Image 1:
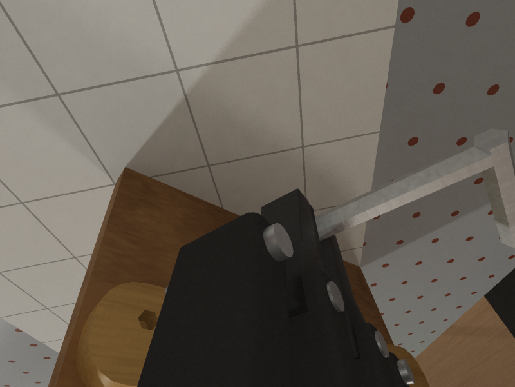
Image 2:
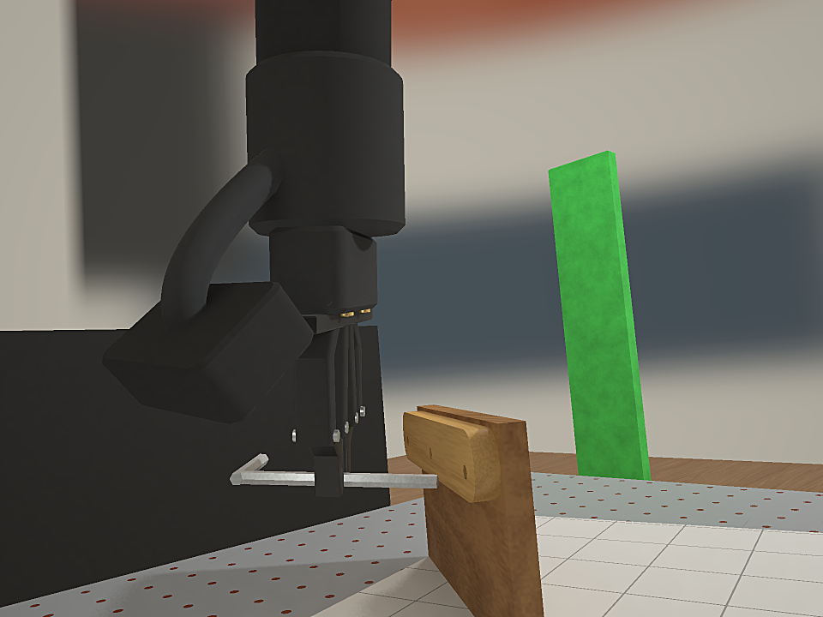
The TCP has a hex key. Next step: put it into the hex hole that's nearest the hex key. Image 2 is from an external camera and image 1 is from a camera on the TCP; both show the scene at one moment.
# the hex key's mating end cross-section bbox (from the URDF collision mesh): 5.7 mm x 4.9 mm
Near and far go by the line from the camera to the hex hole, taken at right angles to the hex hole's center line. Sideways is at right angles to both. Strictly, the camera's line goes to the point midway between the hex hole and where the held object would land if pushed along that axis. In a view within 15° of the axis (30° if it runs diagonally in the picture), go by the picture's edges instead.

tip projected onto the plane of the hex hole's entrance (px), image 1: (153, 311)
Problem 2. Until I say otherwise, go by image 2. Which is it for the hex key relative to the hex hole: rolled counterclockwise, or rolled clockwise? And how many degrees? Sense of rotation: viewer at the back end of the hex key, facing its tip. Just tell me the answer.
clockwise, 7°
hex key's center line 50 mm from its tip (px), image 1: (327, 223)
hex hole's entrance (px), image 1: (148, 319)
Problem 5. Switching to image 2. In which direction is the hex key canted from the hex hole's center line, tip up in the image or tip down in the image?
down
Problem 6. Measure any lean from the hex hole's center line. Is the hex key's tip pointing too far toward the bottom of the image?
Yes
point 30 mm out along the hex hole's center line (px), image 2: (392, 479)
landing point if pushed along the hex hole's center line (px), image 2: (464, 478)
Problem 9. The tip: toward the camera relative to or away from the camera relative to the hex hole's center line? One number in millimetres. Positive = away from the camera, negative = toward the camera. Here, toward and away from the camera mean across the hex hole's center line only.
2
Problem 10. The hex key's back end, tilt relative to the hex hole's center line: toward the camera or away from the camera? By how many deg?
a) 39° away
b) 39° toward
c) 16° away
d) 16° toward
c
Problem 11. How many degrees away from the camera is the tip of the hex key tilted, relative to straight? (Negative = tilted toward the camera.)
-16°
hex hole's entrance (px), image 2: (465, 472)
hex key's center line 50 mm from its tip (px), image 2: (317, 479)
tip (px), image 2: (437, 481)
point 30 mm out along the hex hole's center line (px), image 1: (200, 267)
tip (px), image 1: (170, 294)
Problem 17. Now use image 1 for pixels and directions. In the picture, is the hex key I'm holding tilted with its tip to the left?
Yes
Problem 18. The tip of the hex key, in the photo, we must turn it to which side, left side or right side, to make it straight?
right
